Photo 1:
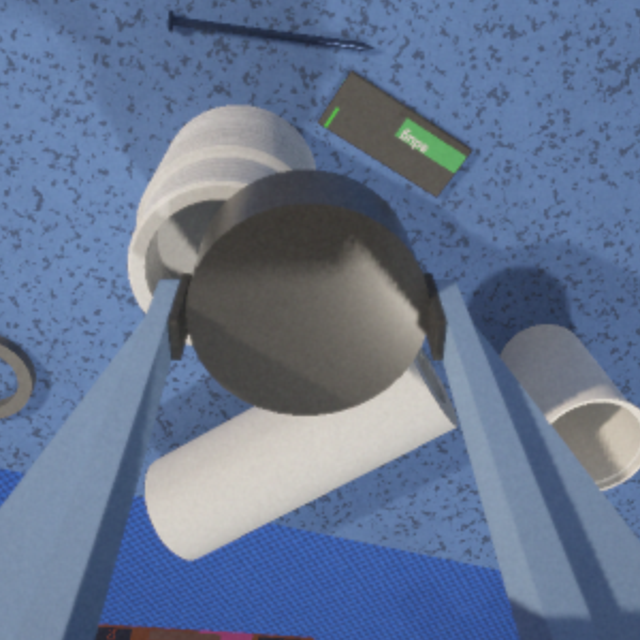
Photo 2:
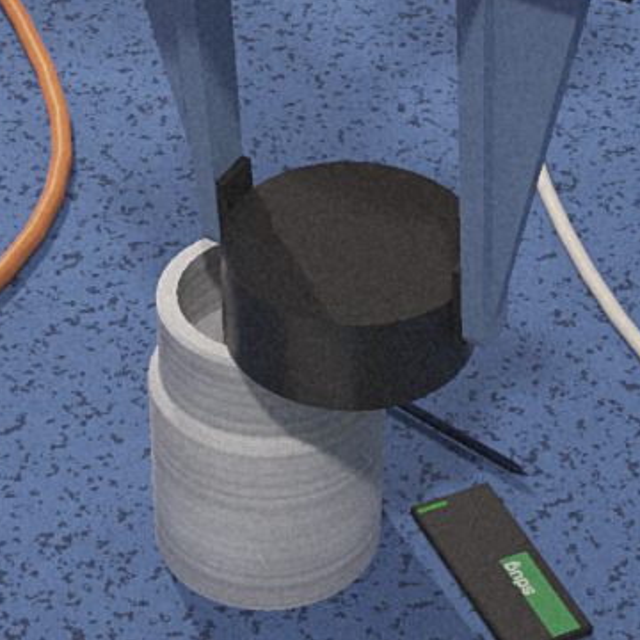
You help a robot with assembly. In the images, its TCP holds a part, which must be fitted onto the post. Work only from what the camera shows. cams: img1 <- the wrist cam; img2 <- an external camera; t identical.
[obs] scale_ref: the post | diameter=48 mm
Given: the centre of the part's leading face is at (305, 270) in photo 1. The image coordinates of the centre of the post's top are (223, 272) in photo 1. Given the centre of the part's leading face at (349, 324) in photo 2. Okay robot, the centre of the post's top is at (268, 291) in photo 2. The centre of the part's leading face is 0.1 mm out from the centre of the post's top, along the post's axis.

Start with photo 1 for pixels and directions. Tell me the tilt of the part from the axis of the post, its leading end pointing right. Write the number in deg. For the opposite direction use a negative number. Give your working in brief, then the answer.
Leading end at (305, 270)
20 mm back along its center line: (307, 310)
If it were straight, that would be at (307, 310)
The difference has a component of 0.0 px left
At about 4.44 px/mm, that's 0.0 / 4.44 = 0.0 mm
Its tail end leans asin(0.0 / 20) = 0° that way
So: 0
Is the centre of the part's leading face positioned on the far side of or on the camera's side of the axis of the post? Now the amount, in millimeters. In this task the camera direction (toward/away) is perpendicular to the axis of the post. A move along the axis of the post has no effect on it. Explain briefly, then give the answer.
Photo 1: leading end at (305, 270), post at (223, 272)
Photo 2: leading end at (349, 324), post at (268, 291)
Let g be the gap along the axis, d the offset away from photo 1's camera, and s the offset to the right in photo 1
s ≈ 20.5 mm
In photo 1 it looks -3.9 mm out along the axis: 0.45 g + 0.88 d - 0.12 s = -3.9
In photo 2 it looks -7.1 mm out along the axis: 0.77 g - 0.5 d - 0.4 s = -7.1
Solving: g = 0.3 mm, d = -1.8 mm
So: Camera's side, 1.8 mm
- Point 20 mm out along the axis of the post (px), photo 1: (216, 312)
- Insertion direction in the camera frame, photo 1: [-0.03, -0.40, 0.92]
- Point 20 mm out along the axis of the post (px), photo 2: (268, 217)
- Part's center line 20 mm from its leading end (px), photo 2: (352, 250)
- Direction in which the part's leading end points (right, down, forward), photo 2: [-0.02, 0.81, 0.59]
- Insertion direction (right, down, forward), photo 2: [-0.02, 0.81, 0.59]
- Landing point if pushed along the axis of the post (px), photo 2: (349, 325)
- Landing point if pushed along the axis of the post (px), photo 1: (305, 270)
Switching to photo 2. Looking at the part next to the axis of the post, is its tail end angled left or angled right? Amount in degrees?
0 deg
